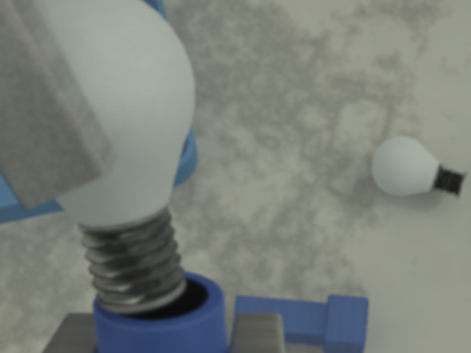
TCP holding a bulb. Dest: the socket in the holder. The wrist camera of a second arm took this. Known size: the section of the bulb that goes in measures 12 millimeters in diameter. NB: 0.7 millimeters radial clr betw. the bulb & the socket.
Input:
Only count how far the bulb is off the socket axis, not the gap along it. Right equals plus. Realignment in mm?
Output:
2 mm

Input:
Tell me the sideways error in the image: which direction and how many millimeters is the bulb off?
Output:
Left, 2 mm

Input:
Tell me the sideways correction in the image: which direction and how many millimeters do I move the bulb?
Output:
Right, 2 mm

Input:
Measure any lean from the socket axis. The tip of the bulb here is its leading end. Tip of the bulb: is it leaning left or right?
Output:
Right.

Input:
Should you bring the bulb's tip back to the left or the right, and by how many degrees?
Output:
The left, 7°

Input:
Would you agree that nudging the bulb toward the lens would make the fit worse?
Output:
Yes

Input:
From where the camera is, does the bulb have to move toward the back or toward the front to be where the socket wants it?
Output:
back

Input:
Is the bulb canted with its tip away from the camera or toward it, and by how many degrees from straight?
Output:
Tip toward the camera, 3°

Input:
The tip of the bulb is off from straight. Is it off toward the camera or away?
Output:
toward
